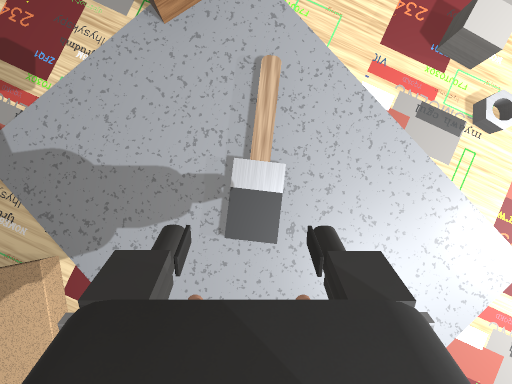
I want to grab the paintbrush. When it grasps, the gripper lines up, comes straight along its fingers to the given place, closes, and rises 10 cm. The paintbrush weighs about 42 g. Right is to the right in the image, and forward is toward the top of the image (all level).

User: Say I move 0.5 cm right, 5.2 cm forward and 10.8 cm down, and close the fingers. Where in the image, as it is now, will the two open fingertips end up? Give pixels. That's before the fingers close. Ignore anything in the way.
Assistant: [219, 164] and [288, 165]

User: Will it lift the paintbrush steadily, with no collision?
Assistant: Yes

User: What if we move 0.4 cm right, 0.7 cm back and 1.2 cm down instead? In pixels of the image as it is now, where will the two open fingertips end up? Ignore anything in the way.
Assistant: [202, 243] and [309, 244]

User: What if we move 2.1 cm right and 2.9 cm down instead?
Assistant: [232, 229] and [330, 230]

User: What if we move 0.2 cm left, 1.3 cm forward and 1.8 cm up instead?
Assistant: [179, 208] and [309, 209]

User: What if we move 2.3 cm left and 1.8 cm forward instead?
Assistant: [148, 200] and [264, 201]
